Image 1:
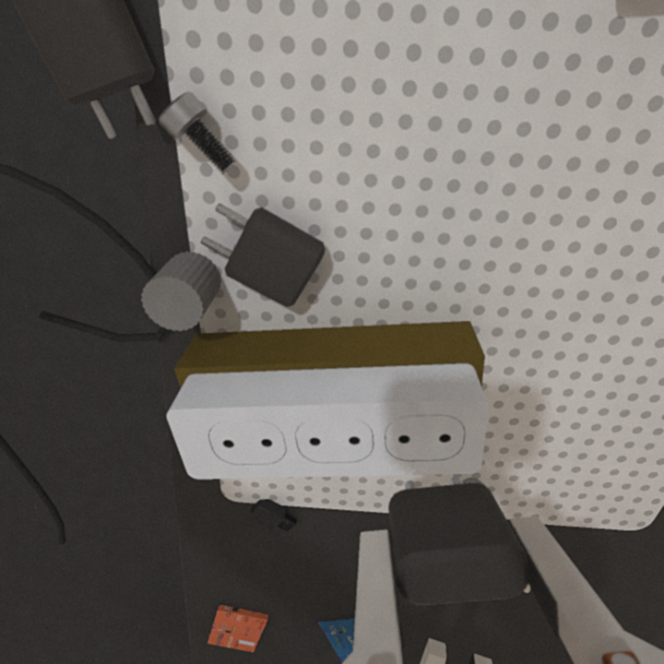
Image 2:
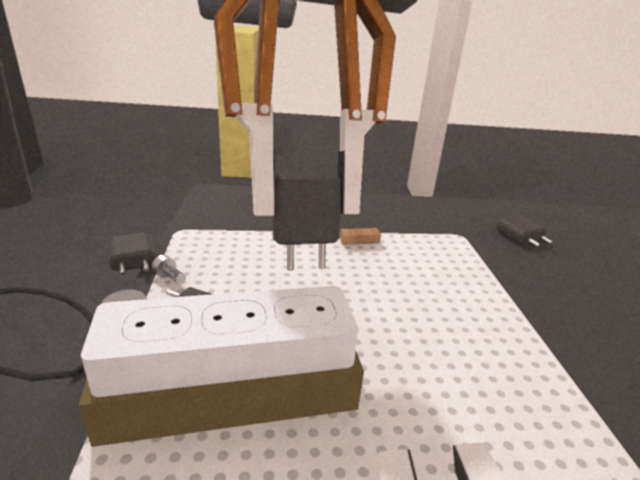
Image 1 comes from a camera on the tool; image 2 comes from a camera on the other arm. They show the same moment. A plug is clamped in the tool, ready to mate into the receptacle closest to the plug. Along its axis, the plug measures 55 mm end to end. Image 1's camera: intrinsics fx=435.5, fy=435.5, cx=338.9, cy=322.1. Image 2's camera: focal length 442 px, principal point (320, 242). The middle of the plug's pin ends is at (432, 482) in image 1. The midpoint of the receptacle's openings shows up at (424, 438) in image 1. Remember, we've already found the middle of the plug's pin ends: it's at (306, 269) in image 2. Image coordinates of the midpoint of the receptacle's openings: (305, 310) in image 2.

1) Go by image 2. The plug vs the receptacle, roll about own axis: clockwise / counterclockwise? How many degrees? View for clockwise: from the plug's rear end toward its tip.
4 deg counterclockwise
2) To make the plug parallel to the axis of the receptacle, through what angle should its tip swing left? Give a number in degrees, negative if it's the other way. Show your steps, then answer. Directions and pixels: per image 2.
Tip at (306, 269)
50 mm back along its center line: (306, 183)
If it were straight, that would be at (311, 190)
The difference has a component of 4.9 px left
At about 1.82 px/mm, that's 4.9 / 1.82 = 2.7 mm
Its rear end leans asin(2.7 / 50) = 3° that way, so its tip points right
Answer: +3
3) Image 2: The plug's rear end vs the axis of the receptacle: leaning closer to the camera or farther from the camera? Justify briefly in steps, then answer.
If it were straight, the plug would be seen about 57° from end-on
It's seen about 78° from end-on
Its rear end leans 78 - 57 = 21° farther from the camera, so its tip points closer to the camera
Answer: Farther
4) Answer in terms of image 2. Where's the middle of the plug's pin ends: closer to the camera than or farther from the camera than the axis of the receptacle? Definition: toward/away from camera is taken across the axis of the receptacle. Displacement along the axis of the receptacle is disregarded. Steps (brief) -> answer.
Image 2: tip at (306, 269), receptacle at (305, 310)
Image 1: tip at (432, 482), receptacle at (424, 438)
Let g be the gap along the axis, d the offset away from image 2's camera, and s the offset to the right in image 2
s ≈ -0.8 mm
In image 2 it looks 23.5 mm out along the axis: 0.78 g + 0.62 d = 23.5
In image 1 it looks 17.5 mm out along the axis: 0.72 g - 0.65 d + 0.25 s = 17.5
Solving: g = 27.5 mm, d = 3.3 mm
Answer: Farther
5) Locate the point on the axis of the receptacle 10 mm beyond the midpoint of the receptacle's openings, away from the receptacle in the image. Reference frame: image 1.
(427, 455)
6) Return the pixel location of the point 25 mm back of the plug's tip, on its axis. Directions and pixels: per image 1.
(444, 519)
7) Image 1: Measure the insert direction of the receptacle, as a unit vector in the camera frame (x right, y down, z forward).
[0.04, -0.51, 0.86]
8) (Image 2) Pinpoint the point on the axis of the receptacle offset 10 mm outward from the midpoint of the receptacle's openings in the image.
(306, 296)
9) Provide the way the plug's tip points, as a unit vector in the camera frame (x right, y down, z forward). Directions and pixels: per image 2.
[-0.01, 0.99, 0.15]
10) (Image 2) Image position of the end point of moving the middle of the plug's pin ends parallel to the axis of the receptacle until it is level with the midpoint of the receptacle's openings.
(304, 306)
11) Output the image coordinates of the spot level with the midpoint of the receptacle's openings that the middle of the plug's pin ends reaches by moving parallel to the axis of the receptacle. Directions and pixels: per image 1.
(424, 433)
